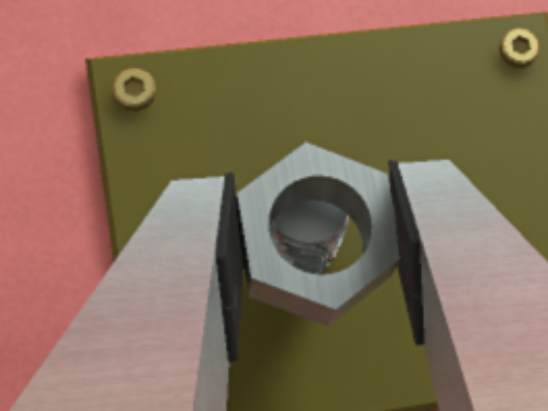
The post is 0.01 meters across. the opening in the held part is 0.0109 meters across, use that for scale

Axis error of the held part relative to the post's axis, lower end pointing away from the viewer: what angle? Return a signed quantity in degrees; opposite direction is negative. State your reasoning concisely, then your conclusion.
If it were straight, the held part would be seen about 17° from end-on
It's seen about 17° from end-on
Its rear end leans 17 - 17 = 0°
Final answer: 0
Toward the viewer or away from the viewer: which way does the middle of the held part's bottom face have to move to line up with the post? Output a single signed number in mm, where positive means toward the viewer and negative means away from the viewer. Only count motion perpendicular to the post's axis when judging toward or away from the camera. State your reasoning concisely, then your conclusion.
Lower end at (313, 247), post at (308, 204)
Gap along the axis ≈ 1.4 mm
Pushed straight on, it lands at (312, 250)
Its miss has a component of 43.6 px toward the viewer
Scale that way ≈ 8.44 px/mm
Offset = 43.6 / 8.44 = 5.2 mm
Final answer: -5.2
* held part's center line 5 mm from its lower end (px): (317, 234)
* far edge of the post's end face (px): (319, 165)
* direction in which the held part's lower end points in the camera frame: [-0.17, 0.25, 0.95]
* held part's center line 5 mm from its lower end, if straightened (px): (317, 234)
